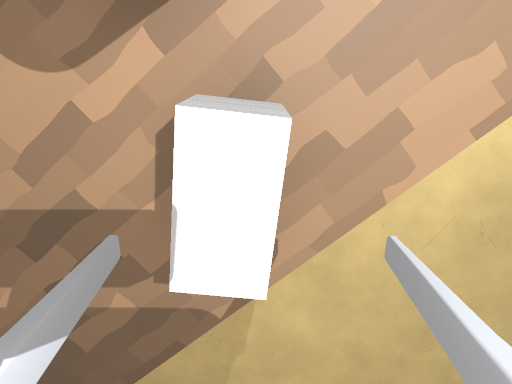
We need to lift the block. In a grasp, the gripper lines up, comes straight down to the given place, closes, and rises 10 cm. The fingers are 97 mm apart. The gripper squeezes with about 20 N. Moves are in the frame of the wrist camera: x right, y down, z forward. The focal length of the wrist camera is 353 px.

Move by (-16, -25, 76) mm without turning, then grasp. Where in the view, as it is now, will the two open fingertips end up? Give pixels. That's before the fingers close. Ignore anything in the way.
(143, 182) and (310, 183)

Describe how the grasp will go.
It's held firmly, and lifts cleanly.

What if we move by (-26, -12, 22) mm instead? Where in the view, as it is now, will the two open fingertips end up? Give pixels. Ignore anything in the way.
(78, 210) and (306, 211)
